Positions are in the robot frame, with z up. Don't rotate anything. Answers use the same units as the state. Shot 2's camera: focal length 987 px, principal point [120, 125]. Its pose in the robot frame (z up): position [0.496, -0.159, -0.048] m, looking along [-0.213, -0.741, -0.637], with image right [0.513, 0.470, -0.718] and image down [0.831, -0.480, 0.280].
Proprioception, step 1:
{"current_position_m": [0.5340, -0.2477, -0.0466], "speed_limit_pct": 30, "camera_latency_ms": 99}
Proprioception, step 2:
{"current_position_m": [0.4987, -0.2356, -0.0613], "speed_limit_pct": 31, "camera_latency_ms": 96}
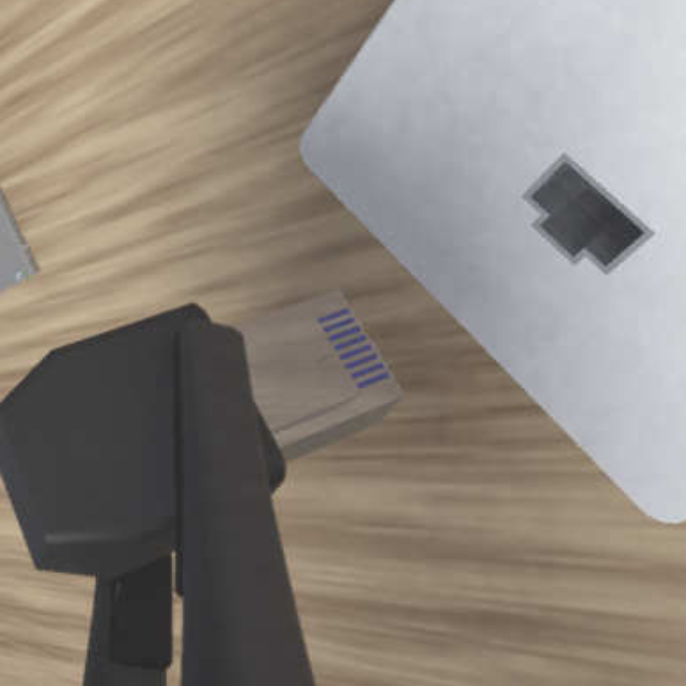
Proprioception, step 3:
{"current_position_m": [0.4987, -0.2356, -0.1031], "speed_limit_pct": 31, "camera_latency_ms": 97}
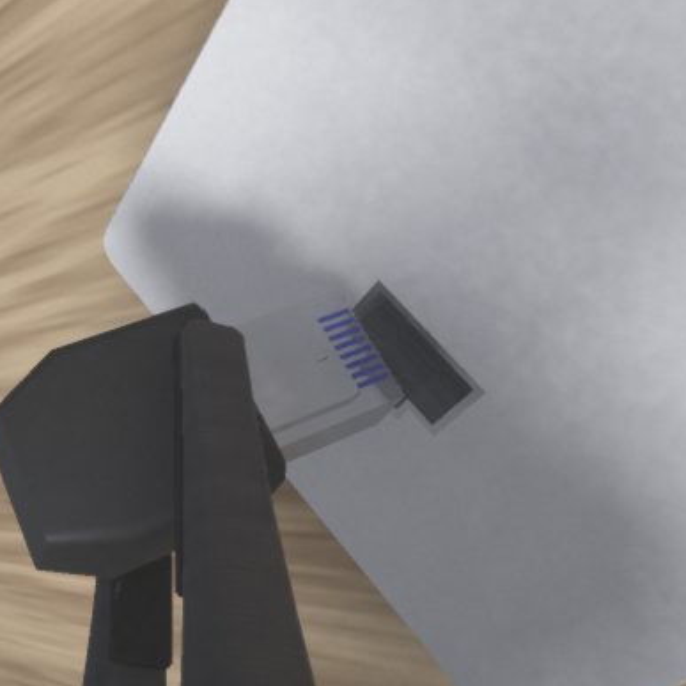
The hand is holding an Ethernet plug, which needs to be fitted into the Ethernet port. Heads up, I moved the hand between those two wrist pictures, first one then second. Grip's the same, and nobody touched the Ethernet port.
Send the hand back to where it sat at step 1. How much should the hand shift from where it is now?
[0.0353, -0.0121, 0.0565]

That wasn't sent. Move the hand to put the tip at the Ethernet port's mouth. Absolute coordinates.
[0.5013, -0.2342, -0.1069]

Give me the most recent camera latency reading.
97 ms
